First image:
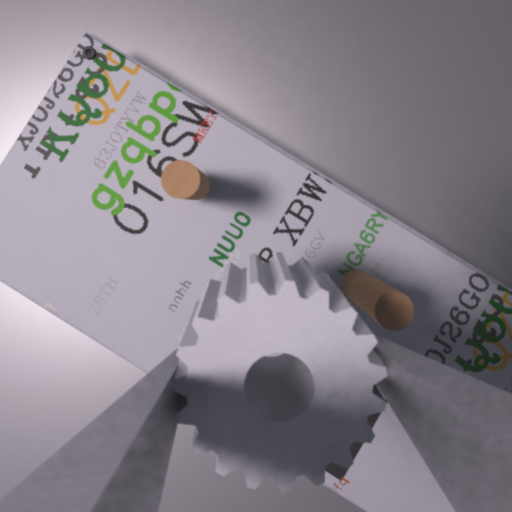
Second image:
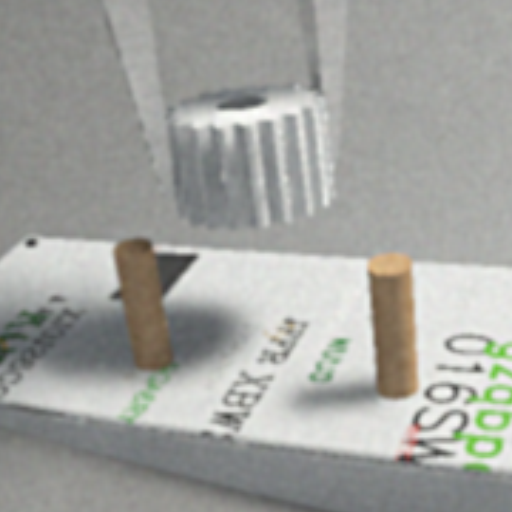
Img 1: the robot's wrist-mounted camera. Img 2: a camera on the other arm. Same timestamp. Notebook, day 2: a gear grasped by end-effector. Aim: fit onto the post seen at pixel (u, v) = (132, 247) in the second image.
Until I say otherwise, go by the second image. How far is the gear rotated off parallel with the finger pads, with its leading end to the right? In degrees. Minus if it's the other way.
-1
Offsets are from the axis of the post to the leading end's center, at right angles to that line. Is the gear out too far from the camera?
Yes
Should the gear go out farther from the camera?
No
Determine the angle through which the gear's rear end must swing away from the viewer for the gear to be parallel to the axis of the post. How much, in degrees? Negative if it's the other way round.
-5
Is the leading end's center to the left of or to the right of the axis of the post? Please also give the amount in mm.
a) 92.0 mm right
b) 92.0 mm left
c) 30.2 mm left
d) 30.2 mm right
d
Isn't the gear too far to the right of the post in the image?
Yes
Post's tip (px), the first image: [394, 310]
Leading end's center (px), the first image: [270, 331]
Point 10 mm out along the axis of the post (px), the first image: [412, 323]
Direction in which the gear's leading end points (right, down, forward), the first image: [0.01, -0.04, 1.00]
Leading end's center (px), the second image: [255, 201]
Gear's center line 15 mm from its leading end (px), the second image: [247, 140]
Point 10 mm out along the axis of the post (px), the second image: [124, 208]
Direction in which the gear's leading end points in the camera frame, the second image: [0.15, 0.93, 0.32]
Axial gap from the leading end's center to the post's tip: 4.0 mm
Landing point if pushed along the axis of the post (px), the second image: [257, 216]
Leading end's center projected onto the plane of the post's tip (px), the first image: [269, 325]
